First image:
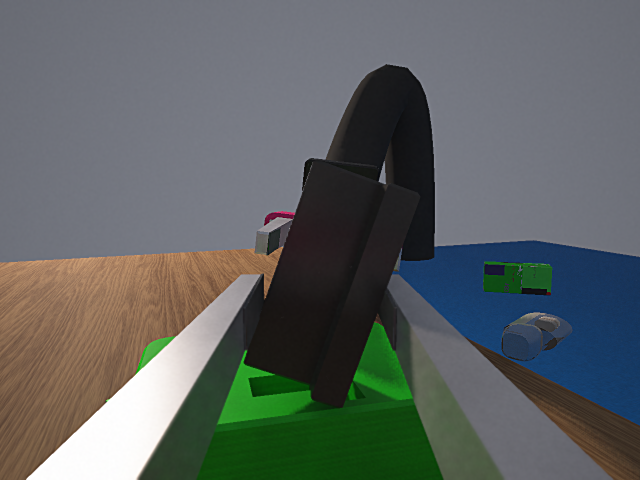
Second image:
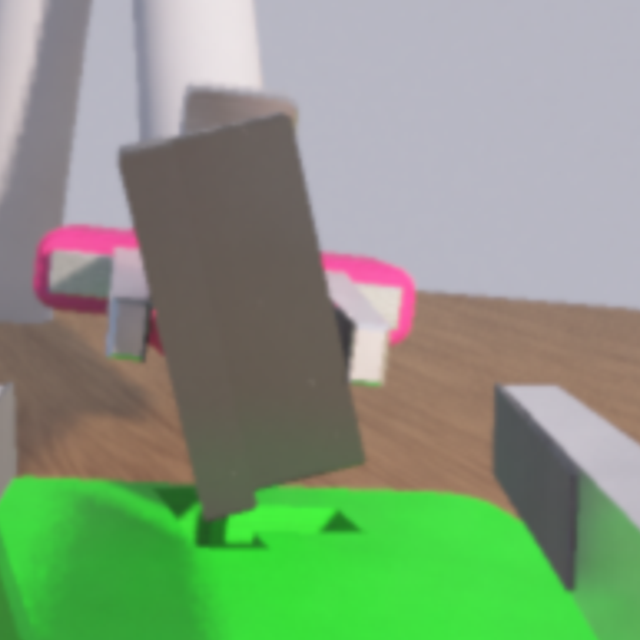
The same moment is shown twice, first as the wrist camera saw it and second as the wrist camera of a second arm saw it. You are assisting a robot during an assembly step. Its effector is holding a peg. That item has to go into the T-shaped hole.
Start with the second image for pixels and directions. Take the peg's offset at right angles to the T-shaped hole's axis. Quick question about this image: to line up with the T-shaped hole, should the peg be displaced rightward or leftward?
It should be displaced leftward.
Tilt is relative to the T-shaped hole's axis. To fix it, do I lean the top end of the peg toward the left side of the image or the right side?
Right side
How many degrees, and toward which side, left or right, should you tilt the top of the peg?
19.4 degrees, right
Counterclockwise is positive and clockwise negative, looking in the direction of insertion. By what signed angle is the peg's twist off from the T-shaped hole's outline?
-11.6°
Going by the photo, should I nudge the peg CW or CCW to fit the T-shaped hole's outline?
Nudge it 11.6° CCW.
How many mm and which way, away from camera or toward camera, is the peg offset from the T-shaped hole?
8.9 mm away from the camera.
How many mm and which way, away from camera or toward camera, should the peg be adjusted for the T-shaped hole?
8.9 mm toward the camera.
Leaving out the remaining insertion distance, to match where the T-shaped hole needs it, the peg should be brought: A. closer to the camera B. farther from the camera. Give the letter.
A
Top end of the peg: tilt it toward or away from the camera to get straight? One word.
away
